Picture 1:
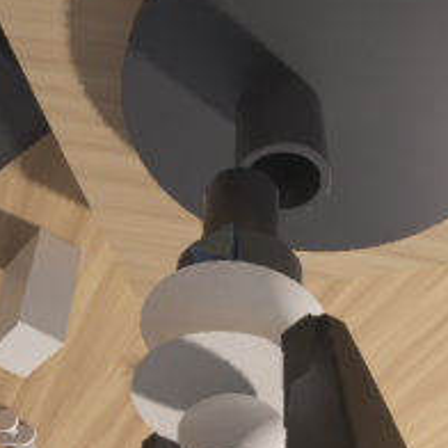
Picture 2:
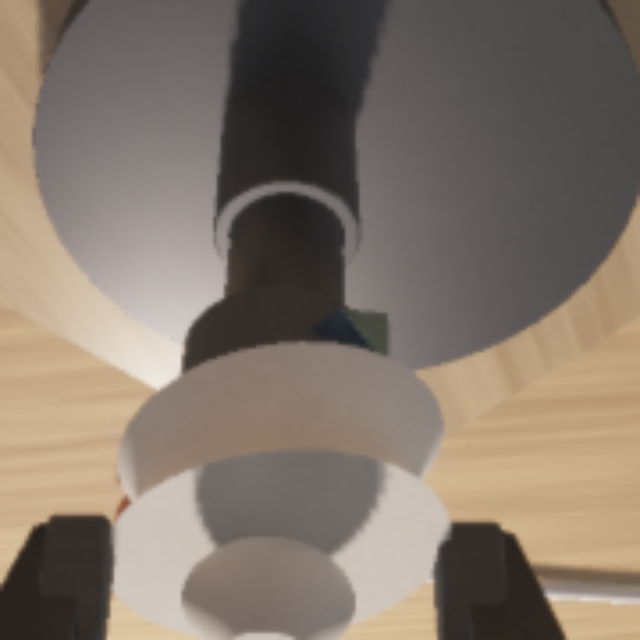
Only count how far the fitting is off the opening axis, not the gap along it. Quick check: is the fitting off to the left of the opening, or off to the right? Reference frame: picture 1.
It's off to the left.

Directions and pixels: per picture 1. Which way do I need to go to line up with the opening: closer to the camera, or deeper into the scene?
Deeper into the scene.

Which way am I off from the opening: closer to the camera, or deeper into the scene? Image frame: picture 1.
Closer to the camera.

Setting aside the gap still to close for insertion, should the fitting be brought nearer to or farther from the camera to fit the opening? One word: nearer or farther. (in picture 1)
farther
